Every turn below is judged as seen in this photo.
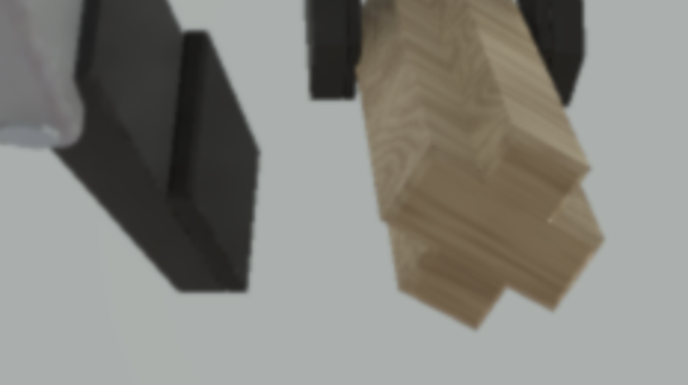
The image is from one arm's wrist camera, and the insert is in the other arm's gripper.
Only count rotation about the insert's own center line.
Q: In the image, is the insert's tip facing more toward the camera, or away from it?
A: Toward
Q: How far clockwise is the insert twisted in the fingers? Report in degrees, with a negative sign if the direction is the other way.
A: 29
